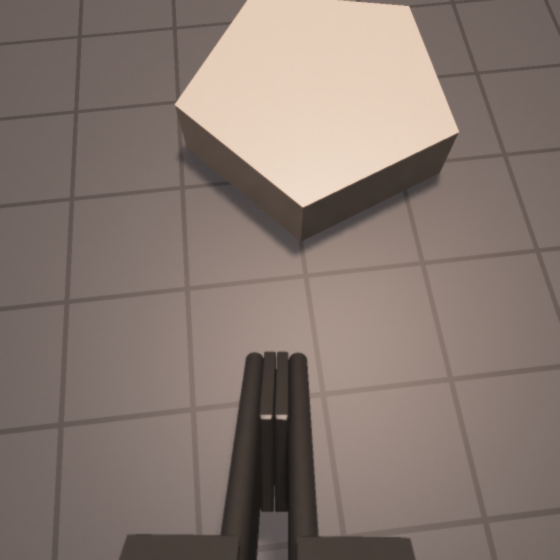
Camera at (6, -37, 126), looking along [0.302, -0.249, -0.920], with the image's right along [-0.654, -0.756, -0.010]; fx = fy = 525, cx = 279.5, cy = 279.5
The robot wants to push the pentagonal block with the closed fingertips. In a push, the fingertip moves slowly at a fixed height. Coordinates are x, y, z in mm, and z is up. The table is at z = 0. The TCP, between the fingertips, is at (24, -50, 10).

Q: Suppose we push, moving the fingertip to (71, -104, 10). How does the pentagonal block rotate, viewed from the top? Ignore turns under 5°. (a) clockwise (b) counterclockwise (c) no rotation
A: c

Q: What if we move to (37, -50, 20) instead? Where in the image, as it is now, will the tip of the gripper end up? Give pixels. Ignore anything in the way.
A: (235, 338)
